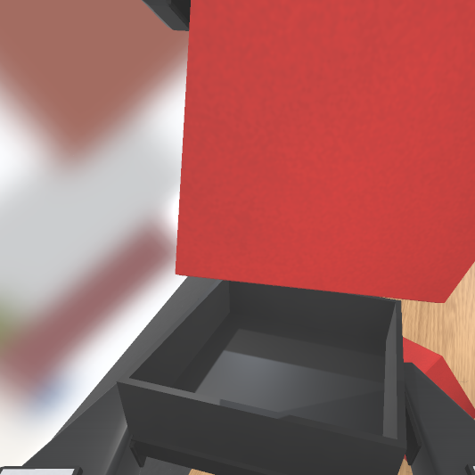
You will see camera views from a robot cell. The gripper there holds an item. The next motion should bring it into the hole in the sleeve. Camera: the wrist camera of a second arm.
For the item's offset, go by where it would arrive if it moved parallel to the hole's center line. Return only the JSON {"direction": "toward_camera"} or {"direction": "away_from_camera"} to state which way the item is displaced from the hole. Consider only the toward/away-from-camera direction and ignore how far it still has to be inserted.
{"direction": "away_from_camera"}

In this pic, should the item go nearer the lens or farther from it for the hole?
Nearer

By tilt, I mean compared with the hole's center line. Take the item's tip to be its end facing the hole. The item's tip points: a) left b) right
a

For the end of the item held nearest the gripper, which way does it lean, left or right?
right

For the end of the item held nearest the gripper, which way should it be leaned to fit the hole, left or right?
left

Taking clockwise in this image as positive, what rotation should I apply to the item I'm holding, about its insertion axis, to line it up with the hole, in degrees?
+25°

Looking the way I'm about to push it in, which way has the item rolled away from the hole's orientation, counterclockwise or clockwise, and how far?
Counterclockwise, 25°.

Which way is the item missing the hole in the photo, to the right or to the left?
It's missing it to the right.

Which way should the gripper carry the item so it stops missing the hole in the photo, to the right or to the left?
It should carry it to the left.

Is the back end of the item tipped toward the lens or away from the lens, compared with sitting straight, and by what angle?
Toward the lens, 11°
